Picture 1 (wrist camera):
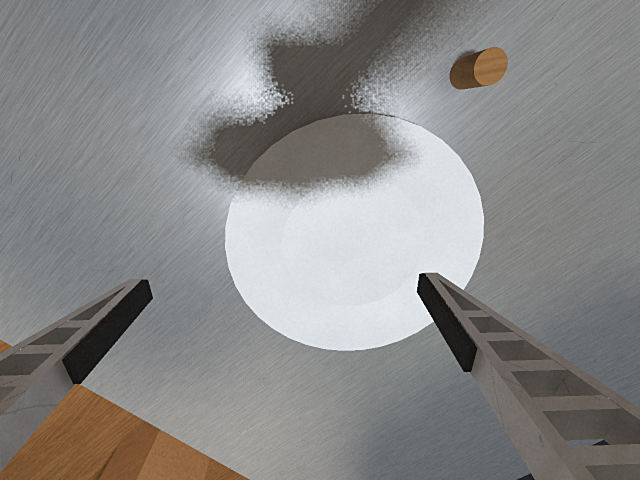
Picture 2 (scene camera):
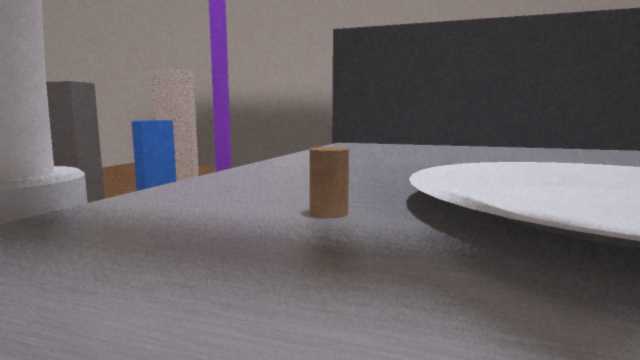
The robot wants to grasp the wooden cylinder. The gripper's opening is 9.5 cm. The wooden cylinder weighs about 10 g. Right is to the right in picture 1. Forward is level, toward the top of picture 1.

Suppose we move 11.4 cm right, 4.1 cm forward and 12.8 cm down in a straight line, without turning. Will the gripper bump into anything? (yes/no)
no
